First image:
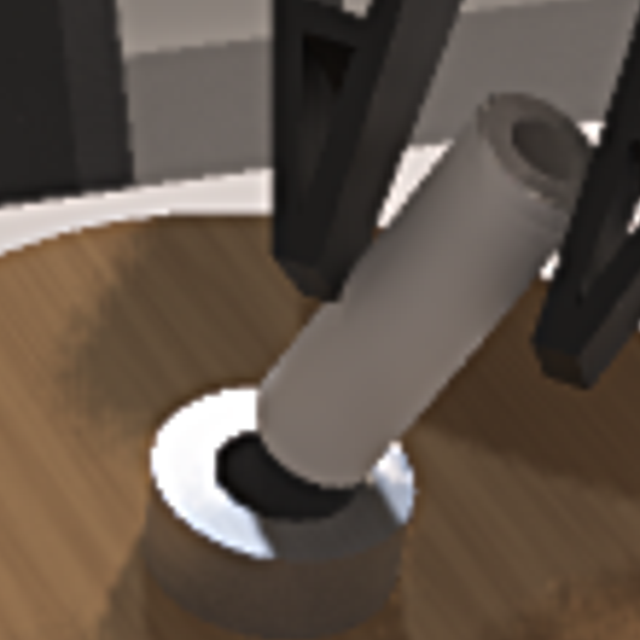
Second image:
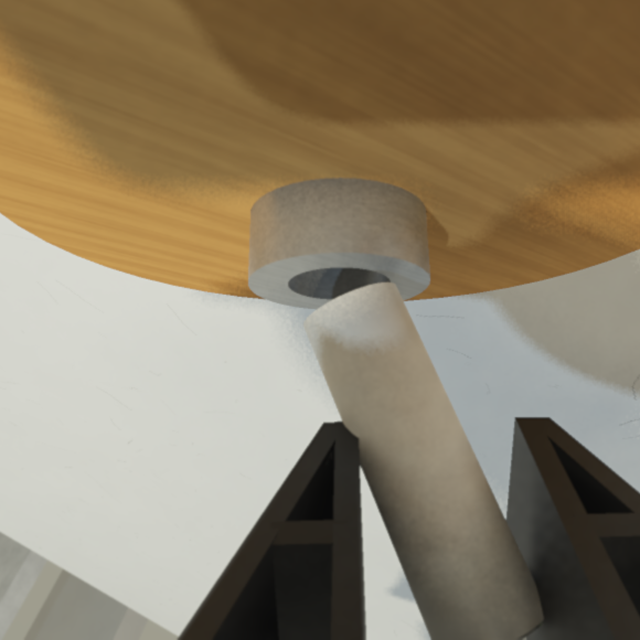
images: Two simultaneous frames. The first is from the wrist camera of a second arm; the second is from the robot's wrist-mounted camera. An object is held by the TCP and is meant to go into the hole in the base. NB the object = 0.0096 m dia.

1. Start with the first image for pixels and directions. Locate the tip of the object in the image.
[314, 430]

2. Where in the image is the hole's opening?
[285, 472]

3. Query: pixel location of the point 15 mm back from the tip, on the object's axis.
[424, 295]

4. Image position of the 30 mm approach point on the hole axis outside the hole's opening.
[351, 109]

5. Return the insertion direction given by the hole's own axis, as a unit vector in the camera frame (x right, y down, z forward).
[-0.20, 0.73, 0.65]

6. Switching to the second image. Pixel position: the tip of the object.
[350, 306]

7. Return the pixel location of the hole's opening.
[339, 284]

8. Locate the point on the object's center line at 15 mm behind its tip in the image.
[416, 459]

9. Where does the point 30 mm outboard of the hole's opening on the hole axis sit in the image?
[344, 630]

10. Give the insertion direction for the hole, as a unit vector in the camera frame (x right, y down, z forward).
[-0.02, -0.92, 0.40]

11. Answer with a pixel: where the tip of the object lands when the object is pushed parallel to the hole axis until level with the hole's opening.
[349, 278]

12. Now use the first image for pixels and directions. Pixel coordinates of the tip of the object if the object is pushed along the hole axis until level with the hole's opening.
[308, 461]

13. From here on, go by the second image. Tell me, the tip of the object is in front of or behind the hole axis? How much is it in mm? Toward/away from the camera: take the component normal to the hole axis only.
2.0 mm in front

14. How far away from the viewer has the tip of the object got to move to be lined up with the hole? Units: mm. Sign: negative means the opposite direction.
+2.0

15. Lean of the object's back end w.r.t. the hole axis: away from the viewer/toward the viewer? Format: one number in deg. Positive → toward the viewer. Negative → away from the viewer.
0

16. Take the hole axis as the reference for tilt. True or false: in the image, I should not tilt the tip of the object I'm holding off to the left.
True

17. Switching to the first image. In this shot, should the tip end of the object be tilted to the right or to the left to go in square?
It should be tilted to the right.

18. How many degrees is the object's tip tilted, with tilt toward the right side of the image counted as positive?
-21°
